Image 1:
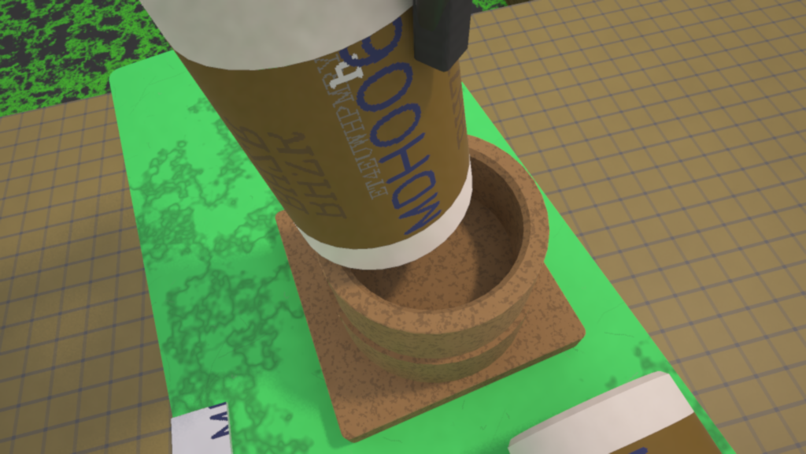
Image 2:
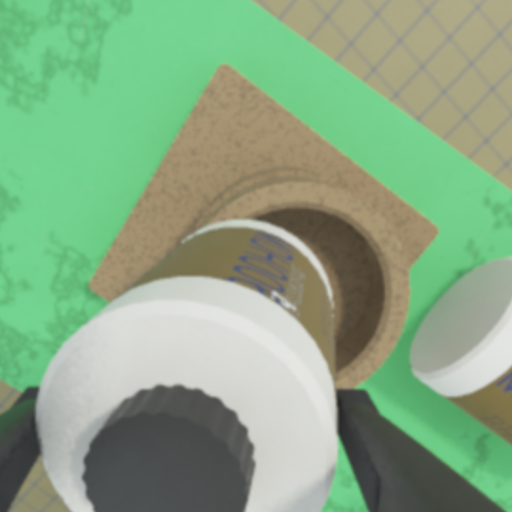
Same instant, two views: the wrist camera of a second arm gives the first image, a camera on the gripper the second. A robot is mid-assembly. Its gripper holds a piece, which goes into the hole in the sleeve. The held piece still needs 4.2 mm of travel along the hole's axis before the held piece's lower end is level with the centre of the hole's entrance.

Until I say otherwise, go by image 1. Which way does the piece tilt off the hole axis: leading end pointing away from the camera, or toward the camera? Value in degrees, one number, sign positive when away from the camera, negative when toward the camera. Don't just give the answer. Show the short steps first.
Leading end at (383, 192)
50 mm back along its center line: (340, 79)
If it were straight, that would be at (363, 84)
The difference has a component of 8.5 px away from the camera
At about 2.75 px/mm, that's 8.5 / 2.75 = 3.1 mm
Its tail end leans asin(3.1 / 50) = 4° that way, so its leading end points toward the camera
=> -4

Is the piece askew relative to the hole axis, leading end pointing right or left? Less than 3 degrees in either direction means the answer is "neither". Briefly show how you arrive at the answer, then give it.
Leading end at (383, 192)
50 mm back along its center line: (340, 79)
If it were straight, that would be at (363, 84)
The difference has a component of 22.7 px left
At about 3.86 px/mm, that's 22.7 / 3.86 = 5.9 mm
Its tail end leans asin(5.9 / 50) = 7° that way, so its leading end points right
=> Right

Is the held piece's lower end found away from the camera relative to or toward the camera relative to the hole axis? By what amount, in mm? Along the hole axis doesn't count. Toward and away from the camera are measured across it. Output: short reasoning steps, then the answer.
Image 1: leading end at (383, 192), hole at (429, 218)
Image 2: leading end at (242, 310), hole at (293, 303)
Let g be the gap along the axis, d the offset away from image 1's camera, and s the offset to the right in image 1
s ≈ -15.0 mm
In image 1 it looks 9.6 mm out along the axis: 0.51 g + 0.86 d + 0.08 s = 9.6
In image 2 it looks -3.4 mm out along the axis: 0.27 g - 0.91 d - 0.31 s = -3.4
Solving: g = 4.2 mm, d = 10.1 mm
=> Away, 10.1 mm
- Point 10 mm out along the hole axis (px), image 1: (429, 203)
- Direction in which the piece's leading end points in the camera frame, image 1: [0.19, 0.53, 0.83]
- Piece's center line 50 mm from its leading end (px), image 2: (218, 363)
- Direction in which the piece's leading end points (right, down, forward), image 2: [0.18, -0.42, 0.89]
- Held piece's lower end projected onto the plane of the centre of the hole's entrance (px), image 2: (242, 307)
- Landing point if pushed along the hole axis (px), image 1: (384, 199)
